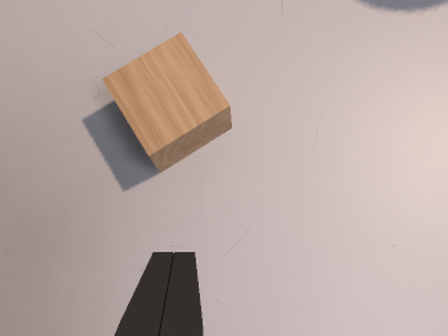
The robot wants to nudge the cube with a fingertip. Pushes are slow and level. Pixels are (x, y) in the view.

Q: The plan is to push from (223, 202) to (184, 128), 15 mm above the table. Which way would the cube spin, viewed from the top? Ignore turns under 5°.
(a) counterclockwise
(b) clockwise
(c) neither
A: c
